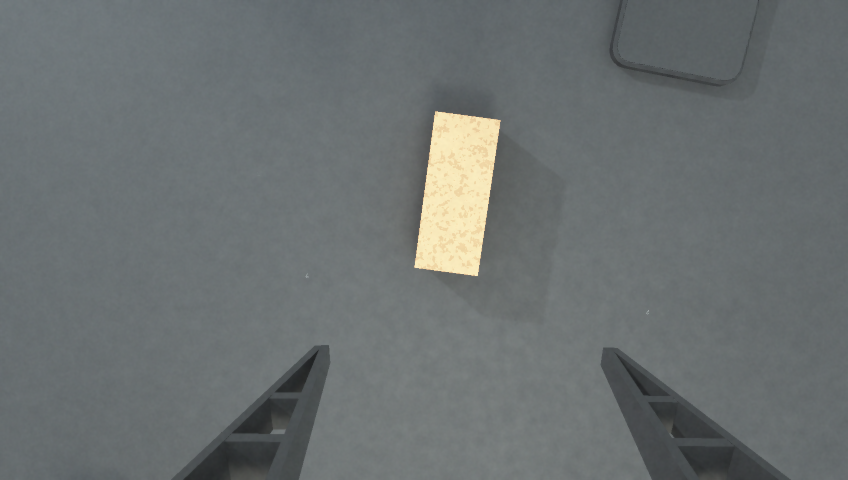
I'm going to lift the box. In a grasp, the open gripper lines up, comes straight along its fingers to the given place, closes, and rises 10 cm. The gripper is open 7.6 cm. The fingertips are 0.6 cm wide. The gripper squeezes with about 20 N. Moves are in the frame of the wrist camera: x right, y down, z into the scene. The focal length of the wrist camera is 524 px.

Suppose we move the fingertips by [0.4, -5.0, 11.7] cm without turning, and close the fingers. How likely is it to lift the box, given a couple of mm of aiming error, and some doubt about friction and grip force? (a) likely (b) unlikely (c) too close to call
b

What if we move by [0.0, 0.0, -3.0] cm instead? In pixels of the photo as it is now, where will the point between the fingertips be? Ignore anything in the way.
[476, 384]

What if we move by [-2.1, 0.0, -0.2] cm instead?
[391, 356]

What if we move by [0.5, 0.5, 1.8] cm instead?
[477, 357]

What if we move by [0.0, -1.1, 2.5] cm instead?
[460, 304]

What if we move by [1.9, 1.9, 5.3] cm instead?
[503, 374]

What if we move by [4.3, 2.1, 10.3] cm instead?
[538, 351]

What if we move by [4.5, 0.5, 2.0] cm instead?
[601, 355]
